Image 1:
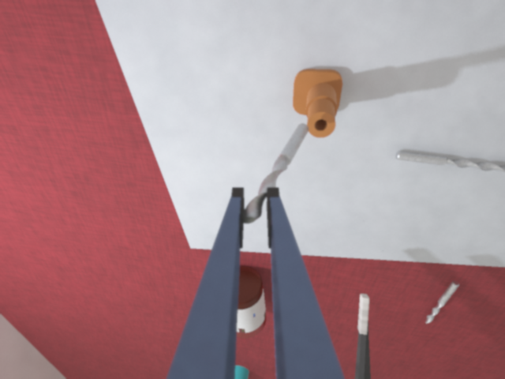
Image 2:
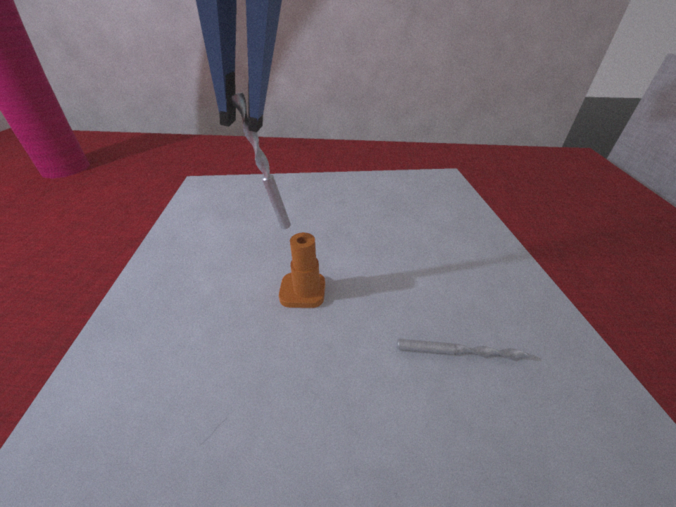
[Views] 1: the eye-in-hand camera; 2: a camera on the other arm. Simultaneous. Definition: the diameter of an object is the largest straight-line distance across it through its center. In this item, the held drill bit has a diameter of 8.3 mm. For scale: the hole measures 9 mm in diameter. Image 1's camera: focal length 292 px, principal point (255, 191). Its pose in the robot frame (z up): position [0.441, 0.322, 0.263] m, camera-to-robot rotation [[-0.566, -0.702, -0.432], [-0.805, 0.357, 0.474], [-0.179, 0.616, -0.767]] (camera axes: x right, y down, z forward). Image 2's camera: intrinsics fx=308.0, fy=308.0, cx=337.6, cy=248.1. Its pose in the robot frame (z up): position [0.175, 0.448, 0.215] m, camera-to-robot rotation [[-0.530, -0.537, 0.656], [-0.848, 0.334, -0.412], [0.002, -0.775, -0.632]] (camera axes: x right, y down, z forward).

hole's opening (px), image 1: (321, 125)
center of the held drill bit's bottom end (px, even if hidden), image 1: (303, 128)
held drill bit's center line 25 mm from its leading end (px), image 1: (293, 145)
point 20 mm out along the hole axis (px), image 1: (320, 138)
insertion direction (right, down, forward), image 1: [0.18, -0.62, 0.77]
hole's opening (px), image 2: (302, 239)
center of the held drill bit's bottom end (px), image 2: (286, 226)
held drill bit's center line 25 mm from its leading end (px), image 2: (275, 199)
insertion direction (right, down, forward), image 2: [0.00, 0.77, 0.63]
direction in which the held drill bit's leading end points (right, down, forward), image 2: [0.20, 0.76, 0.61]
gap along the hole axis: 11.1 mm
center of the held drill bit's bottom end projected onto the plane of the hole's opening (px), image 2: (287, 237)
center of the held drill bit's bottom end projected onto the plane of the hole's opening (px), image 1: (303, 121)
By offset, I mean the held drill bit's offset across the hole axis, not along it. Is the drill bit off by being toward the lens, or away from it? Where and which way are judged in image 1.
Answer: Toward the lens, 2.8 mm.
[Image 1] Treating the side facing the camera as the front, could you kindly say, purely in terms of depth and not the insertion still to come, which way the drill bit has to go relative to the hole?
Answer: Toward the back
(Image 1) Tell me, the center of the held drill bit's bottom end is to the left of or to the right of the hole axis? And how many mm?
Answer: left, 12.4 mm
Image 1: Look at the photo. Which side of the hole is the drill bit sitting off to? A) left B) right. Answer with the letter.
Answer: A
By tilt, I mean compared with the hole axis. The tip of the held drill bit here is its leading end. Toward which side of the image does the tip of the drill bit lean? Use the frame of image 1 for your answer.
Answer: Right
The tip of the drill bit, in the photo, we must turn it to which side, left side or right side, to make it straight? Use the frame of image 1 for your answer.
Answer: left
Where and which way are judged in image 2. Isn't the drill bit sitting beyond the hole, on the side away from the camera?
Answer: Yes
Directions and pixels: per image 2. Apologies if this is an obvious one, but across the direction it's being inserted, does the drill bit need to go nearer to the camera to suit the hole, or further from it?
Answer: nearer
